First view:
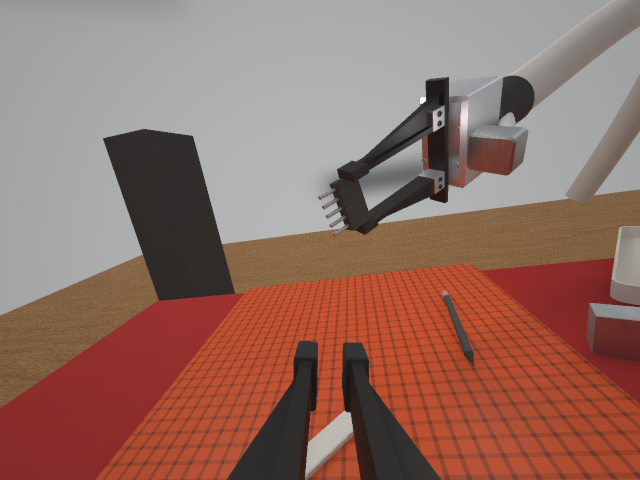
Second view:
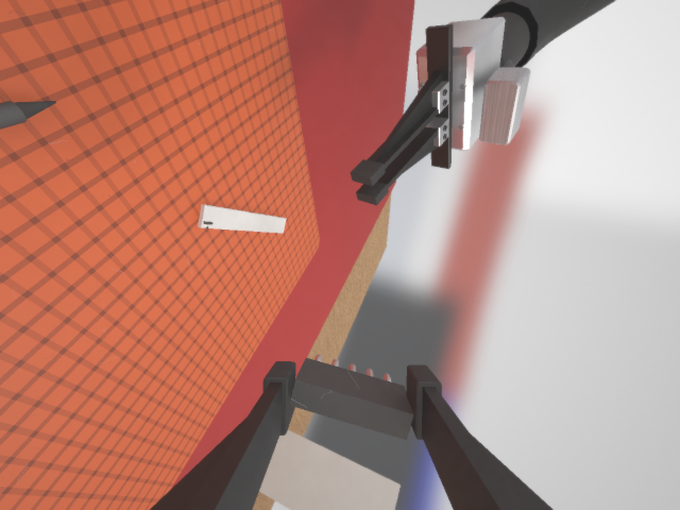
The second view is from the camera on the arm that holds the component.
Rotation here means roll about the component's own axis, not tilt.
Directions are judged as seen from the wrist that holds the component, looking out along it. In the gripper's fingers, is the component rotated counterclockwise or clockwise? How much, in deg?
14° clockwise

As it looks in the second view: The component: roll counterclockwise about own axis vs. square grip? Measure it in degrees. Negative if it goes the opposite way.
-14

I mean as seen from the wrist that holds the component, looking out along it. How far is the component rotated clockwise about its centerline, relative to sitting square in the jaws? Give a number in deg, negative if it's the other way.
14
